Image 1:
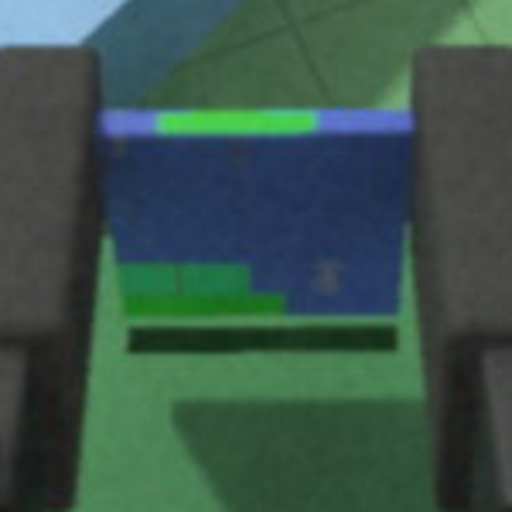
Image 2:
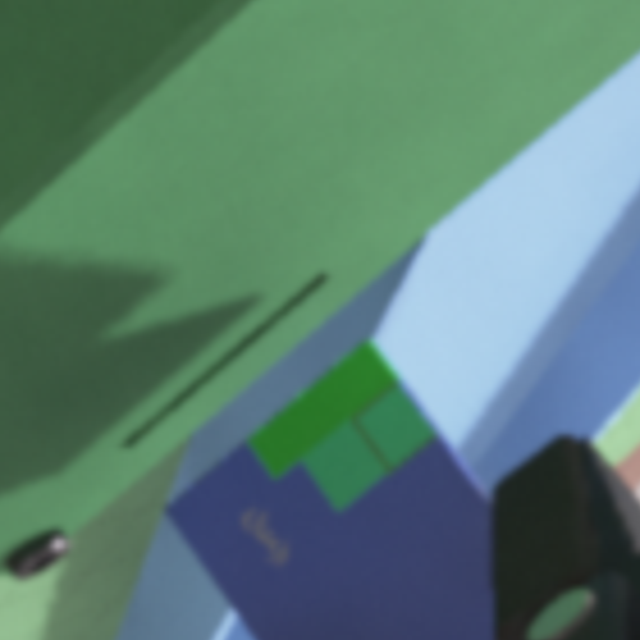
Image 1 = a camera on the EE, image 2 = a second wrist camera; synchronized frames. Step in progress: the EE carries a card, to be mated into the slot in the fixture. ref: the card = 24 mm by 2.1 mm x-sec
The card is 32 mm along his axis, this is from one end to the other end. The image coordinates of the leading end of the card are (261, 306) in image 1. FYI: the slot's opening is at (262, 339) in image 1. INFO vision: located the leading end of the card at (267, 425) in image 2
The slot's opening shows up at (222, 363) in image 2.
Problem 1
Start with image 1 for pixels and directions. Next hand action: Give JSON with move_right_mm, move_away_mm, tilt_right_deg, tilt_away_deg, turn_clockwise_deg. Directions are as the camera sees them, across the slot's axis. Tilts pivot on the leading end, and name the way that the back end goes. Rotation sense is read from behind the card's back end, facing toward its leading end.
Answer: {"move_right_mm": 0.0, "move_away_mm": 0.1, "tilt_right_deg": 0, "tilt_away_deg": 0, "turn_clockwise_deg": 0}

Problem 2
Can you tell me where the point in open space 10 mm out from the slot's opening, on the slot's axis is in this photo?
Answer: (260, 290)

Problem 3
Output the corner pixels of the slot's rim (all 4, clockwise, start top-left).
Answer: (127, 327), (398, 324), (399, 351), (126, 354)

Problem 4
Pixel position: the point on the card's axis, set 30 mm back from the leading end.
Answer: (254, 135)

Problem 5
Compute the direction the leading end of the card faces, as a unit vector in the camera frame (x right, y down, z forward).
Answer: [0.02, 0.63, 0.78]

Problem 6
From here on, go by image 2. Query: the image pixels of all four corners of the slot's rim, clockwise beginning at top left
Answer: (116, 447), (321, 272), (331, 276), (129, 448)

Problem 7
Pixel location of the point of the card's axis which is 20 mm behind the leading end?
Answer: (398, 608)

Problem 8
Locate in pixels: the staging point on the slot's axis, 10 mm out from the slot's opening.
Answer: (286, 452)

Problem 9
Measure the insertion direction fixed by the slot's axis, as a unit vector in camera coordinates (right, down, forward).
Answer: [-0.59, -0.80, 0.16]

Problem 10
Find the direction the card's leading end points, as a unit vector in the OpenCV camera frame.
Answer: [-0.59, -0.80, 0.16]

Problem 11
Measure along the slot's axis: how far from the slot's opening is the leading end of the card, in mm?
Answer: 7.0 mm

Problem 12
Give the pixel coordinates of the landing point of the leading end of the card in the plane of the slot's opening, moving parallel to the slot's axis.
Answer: (222, 363)

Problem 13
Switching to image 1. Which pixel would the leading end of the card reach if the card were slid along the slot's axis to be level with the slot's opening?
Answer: (262, 339)

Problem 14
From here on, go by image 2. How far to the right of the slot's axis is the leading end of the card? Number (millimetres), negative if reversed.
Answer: 0.0
